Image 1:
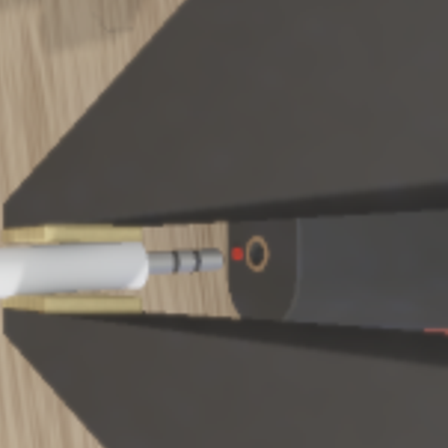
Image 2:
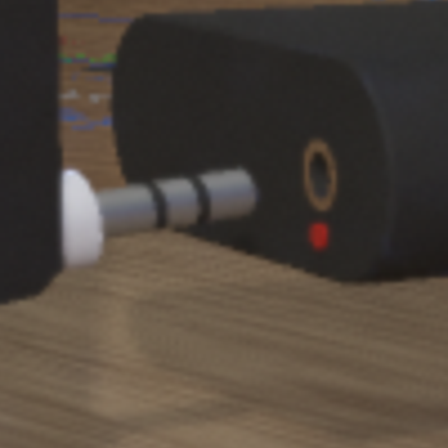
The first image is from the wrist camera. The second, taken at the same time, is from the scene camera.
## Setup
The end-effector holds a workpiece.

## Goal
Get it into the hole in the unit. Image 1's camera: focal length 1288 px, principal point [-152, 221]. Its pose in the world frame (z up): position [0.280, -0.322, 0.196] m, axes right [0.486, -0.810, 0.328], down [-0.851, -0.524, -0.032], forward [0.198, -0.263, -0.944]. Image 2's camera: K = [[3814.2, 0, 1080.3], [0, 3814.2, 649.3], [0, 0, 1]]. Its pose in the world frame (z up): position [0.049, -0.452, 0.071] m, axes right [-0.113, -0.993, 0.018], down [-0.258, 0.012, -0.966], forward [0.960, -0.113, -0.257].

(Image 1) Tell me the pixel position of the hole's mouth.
[257, 253]
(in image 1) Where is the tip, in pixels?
[219, 259]
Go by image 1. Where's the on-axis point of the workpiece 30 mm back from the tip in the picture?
[37, 269]
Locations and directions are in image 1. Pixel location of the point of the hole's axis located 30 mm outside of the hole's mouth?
[84, 251]
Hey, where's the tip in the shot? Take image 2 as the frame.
[249, 190]
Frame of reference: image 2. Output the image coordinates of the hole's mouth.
[319, 175]
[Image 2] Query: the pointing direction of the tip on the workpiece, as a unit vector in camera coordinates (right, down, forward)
[0.76, -0.22, 0.61]
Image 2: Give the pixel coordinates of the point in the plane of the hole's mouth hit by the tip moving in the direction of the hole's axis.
[325, 184]
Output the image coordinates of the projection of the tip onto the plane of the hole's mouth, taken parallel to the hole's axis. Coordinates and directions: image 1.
[254, 259]
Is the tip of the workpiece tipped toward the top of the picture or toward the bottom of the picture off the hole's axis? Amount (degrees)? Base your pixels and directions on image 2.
up, 5°
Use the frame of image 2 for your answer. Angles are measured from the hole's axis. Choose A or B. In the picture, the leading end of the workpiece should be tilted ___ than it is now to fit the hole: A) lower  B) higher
A
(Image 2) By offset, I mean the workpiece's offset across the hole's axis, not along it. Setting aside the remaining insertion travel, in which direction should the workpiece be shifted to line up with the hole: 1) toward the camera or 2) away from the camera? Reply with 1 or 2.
2
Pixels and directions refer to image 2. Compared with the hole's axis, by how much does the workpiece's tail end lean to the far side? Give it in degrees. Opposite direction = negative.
-3
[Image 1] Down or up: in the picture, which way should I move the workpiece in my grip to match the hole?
up
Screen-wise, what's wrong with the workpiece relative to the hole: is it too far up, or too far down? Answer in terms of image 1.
It's too far down on the screen.
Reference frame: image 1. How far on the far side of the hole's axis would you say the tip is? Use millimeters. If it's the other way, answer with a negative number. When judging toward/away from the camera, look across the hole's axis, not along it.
0.6
